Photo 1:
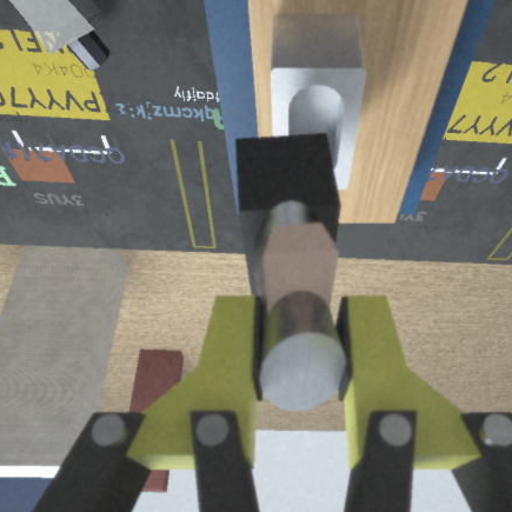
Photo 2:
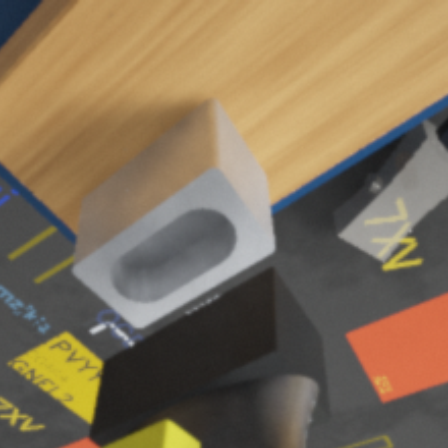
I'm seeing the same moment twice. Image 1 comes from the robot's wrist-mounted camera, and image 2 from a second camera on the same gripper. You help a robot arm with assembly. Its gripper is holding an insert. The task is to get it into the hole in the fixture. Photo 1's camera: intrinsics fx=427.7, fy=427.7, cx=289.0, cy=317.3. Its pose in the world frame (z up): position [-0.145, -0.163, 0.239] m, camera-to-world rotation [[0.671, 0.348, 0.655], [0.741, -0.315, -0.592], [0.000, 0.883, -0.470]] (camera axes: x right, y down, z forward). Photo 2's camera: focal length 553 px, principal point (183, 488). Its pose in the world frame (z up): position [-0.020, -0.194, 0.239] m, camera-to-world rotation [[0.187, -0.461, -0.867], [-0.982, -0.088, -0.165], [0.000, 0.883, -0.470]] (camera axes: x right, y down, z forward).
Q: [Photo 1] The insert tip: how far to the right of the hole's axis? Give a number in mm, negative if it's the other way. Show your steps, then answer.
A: Tip at (279, 171), hole at (314, 137)
Gap along the axis ≈ 8.2 mm
Pushed straight in, it lands at (279, 146)
Its miss has a component of 35.1 px left
Scale that way ≈ 4.18 px/mm
Offset = 35.1 / 4.18 = 8.4 mm
So: -8.4
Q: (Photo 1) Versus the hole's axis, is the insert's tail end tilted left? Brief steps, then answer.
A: Tip at (279, 171)
50 mm back along its center line: (301, 372)
If it were straight, that would be at (275, 373)
The difference has a component of 25.8 px right
At about 5.61 px/mm, that's 25.8 / 5.61 = 4.6 mm
Its tail end leans asin(4.6 / 50) = 5° that way, so its tip points left
So: No
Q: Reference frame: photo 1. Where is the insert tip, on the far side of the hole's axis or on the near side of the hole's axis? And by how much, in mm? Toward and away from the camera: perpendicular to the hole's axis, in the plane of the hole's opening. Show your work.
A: Photo 1: tip at (279, 171), hole at (314, 137)
Photo 2: tip at (209, 313), hole at (171, 259)
Let g be the gap along the axis, d the offset away from photo 1's camera, and s the offset to the right in photo 1
s ≈ -8.4 mm
In photo 1 it looks 6.6 mm out along the axis: 0.63 g + 0.77 d + 0.05 s = 6.6
In photo 2 it looks 8.9 mm out along the axis: 0.64 g - 0.5 d - 0.59 s = 8.9
Solving: g = 8.1 mm, d = 2.5 mm
So: Far side, 2.5 mm
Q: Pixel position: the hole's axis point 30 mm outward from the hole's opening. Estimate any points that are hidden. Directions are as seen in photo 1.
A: (318, 238)
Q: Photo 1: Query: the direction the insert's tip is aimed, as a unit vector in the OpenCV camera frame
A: [-0.09, -0.88, 0.47]
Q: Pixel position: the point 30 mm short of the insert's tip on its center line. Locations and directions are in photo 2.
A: (203, 442)
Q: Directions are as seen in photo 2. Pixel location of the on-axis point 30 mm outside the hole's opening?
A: (169, 389)
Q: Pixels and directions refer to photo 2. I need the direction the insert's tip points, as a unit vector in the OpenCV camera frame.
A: [0.06, -0.84, 0.53]
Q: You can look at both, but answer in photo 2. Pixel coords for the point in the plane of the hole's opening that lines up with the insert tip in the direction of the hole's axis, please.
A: (208, 281)
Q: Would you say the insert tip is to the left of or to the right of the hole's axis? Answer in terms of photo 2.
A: Right
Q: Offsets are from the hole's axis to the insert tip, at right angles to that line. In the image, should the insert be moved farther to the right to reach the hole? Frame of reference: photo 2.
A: No
